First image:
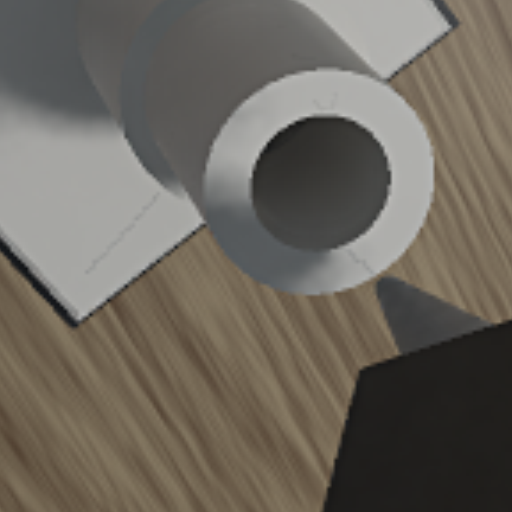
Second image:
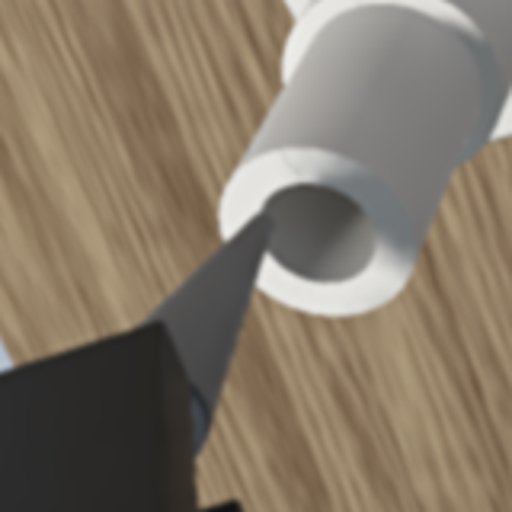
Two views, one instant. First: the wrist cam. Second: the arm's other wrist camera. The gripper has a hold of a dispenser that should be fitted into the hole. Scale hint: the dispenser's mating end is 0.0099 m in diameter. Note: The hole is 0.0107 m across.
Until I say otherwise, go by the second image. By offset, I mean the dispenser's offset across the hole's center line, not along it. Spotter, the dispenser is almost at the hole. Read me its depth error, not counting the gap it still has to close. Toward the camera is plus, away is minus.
+4.8 mm
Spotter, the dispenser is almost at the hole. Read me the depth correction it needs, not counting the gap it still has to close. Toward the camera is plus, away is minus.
-4.8 mm
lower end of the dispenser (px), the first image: [387, 287]
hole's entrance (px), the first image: [321, 184]
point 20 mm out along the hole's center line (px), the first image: [394, 276]
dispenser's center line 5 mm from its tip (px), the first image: [409, 311]
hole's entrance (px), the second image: [316, 234]
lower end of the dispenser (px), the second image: [263, 222]
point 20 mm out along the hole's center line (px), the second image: [244, 378]
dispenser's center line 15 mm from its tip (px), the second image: [195, 331]
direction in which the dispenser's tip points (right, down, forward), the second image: [0.42, -0.61, 0.68]
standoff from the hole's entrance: 7.5 mm
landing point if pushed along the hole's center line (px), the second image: [290, 171]
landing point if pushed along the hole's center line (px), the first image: [360, 253]
